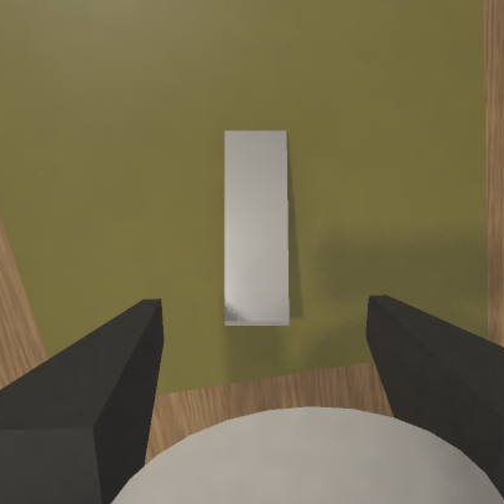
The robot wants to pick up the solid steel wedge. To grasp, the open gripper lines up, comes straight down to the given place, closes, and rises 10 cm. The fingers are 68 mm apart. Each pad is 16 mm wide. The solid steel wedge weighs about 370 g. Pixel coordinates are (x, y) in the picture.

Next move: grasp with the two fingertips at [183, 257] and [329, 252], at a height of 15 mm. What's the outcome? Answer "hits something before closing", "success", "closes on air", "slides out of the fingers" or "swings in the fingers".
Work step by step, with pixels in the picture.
Way in: clear.
The fingers overlap it by 17 mm from their tips.
Width at the pads: 28 mm
Once gripped, the pads press on it head-on.
Weight: about 370 g
Center of mass: [255, 245], 4 mm horizontally from the middle of where it's gripped
The pads can hold that.
Answer: success
